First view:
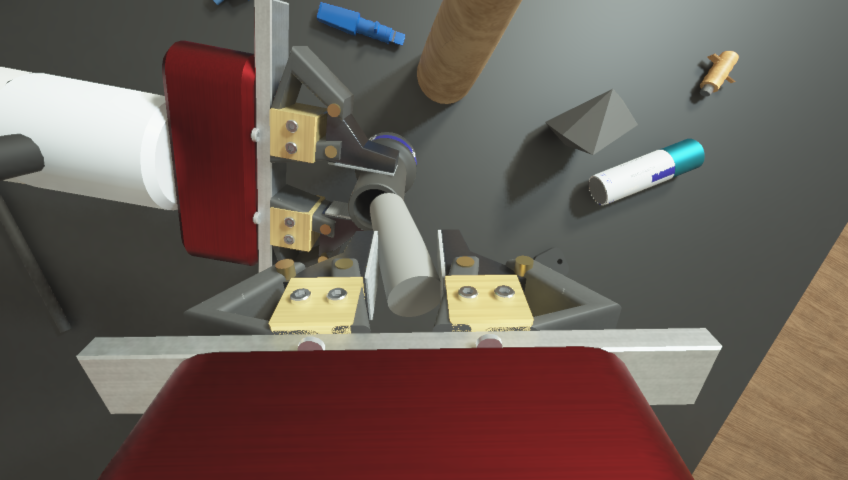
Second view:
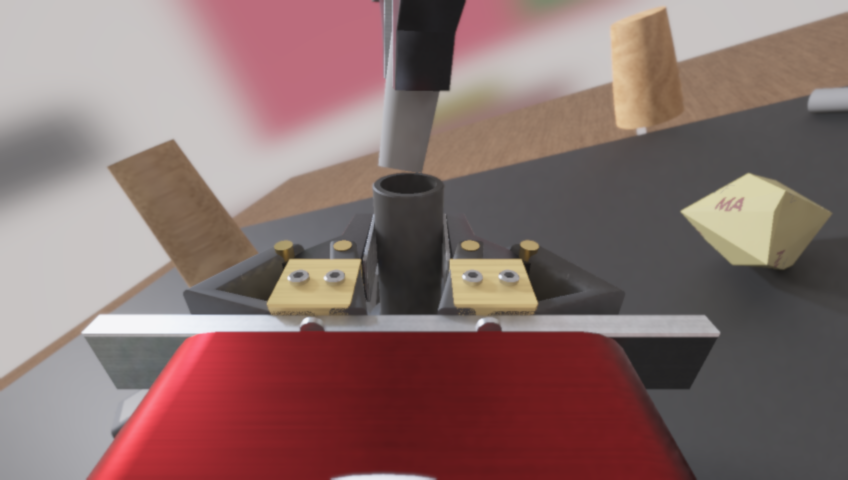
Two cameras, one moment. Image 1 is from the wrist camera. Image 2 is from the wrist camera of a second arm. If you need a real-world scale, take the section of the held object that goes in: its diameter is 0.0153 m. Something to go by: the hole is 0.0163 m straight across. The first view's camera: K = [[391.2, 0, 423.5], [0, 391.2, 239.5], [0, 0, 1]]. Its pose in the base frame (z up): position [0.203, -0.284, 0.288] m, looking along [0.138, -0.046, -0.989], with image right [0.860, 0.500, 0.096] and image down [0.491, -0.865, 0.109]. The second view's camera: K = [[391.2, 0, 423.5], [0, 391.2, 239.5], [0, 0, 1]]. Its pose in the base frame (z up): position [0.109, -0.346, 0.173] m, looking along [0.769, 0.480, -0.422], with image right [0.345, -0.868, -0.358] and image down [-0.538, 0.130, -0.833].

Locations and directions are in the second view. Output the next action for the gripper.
Swing the held object's rear end 10.4° to the left and 15.5° nearer to the camera, pivoting on its tip. Shift the held object 0.002 m to the right and 0.005 m nearer to the camera. Then slide it straight in.

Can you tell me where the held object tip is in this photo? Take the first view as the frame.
(387, 208)

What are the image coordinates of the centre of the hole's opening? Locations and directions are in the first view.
(375, 209)

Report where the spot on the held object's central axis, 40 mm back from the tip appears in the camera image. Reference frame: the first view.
(412, 285)

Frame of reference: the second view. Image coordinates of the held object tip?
(400, 168)

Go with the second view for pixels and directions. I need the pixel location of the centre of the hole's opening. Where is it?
(408, 183)

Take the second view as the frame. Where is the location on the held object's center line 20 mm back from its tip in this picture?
(411, 97)

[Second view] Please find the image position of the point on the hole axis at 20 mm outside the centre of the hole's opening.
(407, 110)

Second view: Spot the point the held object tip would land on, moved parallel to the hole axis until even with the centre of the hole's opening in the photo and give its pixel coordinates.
(400, 178)

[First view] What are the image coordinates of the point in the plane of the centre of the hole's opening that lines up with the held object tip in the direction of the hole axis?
(387, 205)
